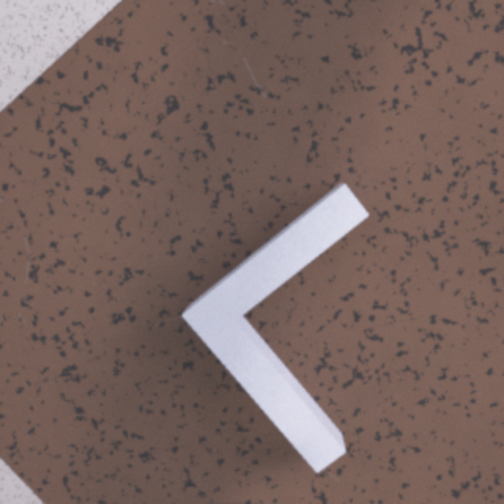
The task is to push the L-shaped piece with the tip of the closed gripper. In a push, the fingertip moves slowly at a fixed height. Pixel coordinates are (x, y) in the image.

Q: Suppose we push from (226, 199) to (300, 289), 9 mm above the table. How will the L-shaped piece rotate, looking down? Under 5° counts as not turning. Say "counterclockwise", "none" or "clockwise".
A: clockwise
